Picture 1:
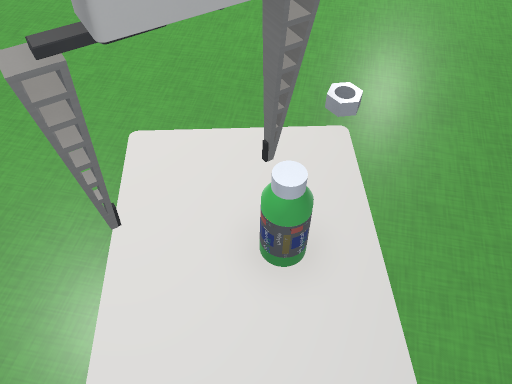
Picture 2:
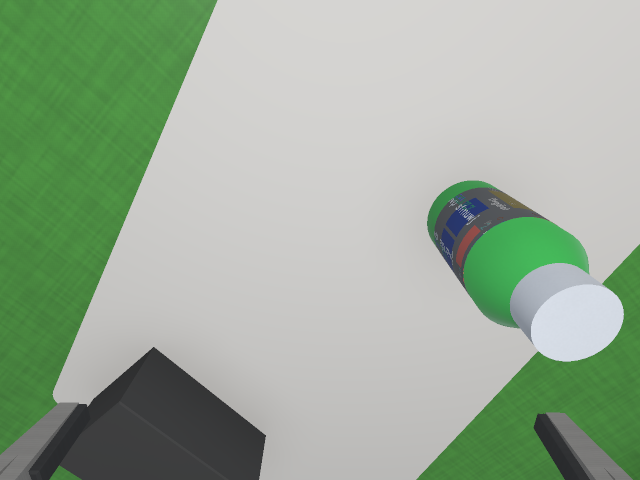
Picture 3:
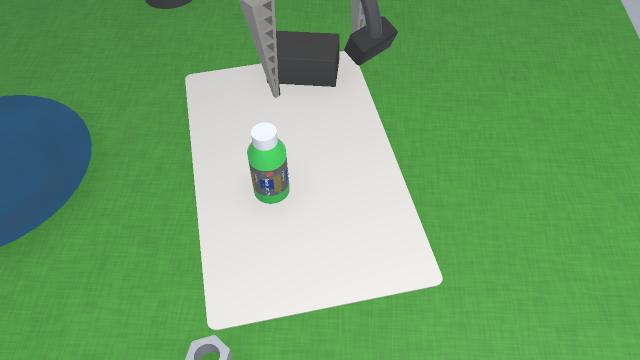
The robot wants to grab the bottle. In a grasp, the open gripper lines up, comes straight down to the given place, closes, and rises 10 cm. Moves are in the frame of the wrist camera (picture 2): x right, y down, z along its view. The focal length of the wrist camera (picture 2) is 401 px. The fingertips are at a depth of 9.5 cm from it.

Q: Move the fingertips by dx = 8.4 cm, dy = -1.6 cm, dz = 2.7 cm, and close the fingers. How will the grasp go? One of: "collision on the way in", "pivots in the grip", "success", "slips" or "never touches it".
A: never touches it

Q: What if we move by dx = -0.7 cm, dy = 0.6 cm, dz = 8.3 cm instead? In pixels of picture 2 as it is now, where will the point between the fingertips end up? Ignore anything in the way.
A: (299, 347)

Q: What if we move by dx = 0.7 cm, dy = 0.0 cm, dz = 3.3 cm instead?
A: (335, 369)

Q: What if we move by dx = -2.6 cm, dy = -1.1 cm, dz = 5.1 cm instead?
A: (245, 324)

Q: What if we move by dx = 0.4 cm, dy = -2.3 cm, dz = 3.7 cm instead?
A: (328, 296)

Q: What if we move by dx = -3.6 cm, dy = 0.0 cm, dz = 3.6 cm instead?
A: (203, 366)

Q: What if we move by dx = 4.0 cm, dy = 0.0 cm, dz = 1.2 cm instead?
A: (462, 395)

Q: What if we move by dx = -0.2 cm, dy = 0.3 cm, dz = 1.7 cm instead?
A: (308, 399)

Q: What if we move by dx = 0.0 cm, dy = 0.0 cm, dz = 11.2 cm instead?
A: (316, 320)
